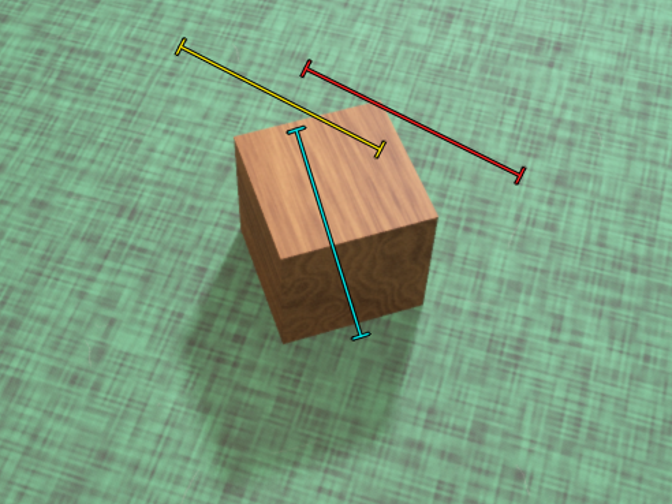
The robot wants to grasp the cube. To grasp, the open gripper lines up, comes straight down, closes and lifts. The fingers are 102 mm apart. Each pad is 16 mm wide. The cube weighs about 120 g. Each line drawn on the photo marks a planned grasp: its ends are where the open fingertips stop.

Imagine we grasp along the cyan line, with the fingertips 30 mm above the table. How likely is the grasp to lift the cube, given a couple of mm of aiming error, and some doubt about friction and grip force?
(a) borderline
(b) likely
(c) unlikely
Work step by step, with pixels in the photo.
Open fingertips: (296, 130) and (360, 336)
Way in: clear.
The fingers overlap it by 30 mm from their tips.
Width at the pads: 60 mm
Once gripped, the pads press on it about 5° from head-on.
Weight: about 120 g
Center of mass: (331, 223), 2 mm horizontally from the middle of where it's gripped
The pads can hold that.
Answer: b
